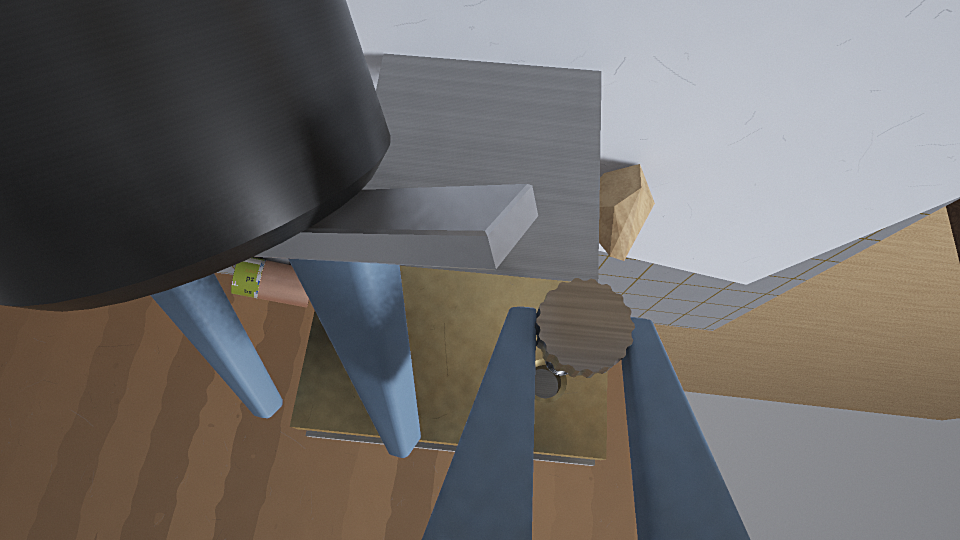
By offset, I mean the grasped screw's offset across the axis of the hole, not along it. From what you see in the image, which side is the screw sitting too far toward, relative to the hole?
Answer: The right
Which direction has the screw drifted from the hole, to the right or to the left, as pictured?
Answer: It has drifted to the right.
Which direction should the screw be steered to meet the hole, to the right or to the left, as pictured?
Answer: It should be steered to the left.
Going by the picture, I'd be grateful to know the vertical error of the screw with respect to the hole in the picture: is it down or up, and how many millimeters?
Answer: Up, 1.7 mm
